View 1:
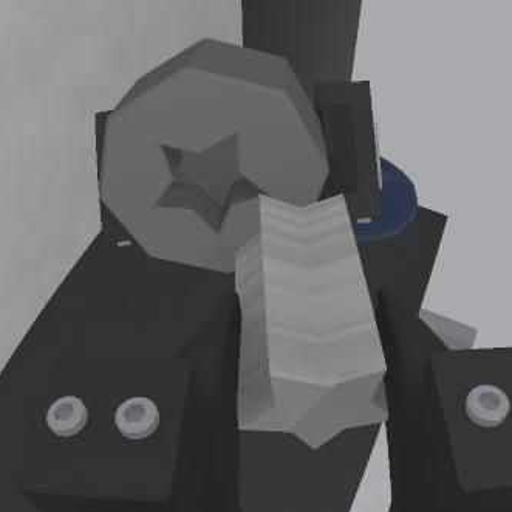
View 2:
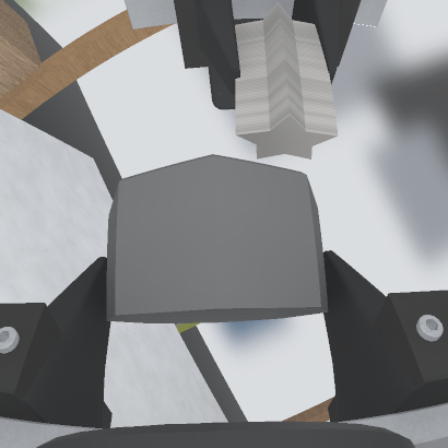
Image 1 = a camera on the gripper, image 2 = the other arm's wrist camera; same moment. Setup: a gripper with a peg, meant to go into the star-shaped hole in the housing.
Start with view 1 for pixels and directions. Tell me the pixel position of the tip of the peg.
(298, 237)

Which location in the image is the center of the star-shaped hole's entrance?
(206, 186)

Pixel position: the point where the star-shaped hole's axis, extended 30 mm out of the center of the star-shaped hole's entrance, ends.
(186, 270)

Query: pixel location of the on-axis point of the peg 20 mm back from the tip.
(308, 310)

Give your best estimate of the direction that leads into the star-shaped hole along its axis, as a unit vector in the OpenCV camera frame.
[-0.04, -0.71, 0.70]

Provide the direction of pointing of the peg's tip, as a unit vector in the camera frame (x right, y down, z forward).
[-0.10, -0.76, 0.64]

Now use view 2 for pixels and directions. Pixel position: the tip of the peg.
(286, 142)

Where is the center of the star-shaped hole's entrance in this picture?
(211, 205)

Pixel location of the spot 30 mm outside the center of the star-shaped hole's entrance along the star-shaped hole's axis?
(207, 111)

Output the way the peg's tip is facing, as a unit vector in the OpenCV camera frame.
[-0.02, 1.00, -0.08]

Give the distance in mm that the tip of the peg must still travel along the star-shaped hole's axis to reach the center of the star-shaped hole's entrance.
15 mm

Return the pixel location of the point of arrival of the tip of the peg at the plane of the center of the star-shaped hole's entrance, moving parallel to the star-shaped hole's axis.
(293, 195)

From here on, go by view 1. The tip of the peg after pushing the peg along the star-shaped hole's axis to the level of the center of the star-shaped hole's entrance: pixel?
(296, 198)

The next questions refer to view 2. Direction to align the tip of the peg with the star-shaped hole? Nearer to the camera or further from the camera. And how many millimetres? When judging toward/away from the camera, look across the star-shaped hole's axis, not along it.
3 mm further

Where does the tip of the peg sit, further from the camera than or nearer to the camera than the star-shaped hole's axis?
Nearer

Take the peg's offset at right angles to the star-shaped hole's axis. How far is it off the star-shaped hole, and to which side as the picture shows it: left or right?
21 mm to the right

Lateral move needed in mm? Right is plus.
-21 mm

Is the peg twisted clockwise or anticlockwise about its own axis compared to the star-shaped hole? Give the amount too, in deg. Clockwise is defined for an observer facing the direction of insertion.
8° clockwise

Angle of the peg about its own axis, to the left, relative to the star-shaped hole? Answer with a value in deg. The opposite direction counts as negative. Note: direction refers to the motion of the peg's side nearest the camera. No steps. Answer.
8

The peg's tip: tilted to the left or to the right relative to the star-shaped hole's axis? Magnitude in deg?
4° left

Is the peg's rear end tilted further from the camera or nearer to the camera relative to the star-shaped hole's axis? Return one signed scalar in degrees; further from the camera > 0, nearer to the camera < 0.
-5

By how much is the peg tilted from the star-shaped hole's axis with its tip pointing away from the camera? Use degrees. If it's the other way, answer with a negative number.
5
